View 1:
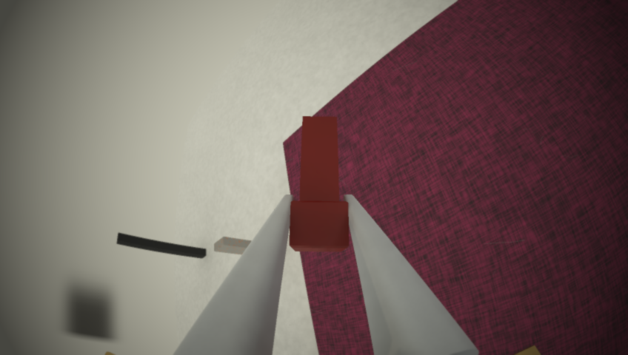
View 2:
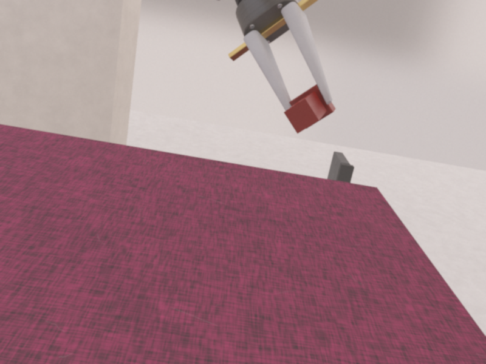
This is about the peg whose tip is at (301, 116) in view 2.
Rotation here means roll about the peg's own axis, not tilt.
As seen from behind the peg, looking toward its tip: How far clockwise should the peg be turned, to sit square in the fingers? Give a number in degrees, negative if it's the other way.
0

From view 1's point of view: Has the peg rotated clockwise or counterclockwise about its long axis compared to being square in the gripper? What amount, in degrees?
0°
